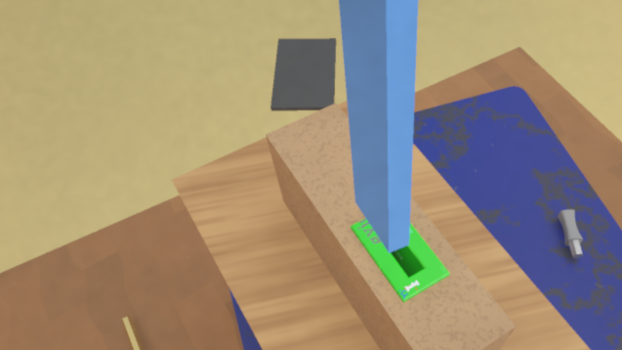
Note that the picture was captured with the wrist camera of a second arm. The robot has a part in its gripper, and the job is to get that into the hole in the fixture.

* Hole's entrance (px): [399, 248]
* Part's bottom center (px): [381, 223]
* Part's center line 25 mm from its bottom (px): [379, 150]
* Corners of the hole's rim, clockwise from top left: [374, 230], [389, 221], [424, 267], [408, 277]
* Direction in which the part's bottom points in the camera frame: [0.02, 0.64, 0.77]
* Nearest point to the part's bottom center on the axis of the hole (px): [404, 194]
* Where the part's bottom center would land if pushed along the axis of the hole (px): [379, 273]

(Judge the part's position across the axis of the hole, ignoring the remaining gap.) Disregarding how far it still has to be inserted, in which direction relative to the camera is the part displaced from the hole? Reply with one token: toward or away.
toward

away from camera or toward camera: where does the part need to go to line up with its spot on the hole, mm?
away from camera, 9.6 mm

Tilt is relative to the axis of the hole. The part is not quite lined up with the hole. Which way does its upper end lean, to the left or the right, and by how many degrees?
To the left, 3°

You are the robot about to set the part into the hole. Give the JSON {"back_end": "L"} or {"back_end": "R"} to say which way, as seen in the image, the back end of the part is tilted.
{"back_end": "L"}

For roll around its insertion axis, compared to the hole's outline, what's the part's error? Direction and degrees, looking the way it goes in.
Clockwise 6°

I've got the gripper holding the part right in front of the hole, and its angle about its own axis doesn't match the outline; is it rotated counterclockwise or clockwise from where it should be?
It's rotated 6° clockwise from where it should be.

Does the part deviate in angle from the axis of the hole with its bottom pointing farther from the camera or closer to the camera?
Closer

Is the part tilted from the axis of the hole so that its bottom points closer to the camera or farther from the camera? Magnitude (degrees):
10 deg closer
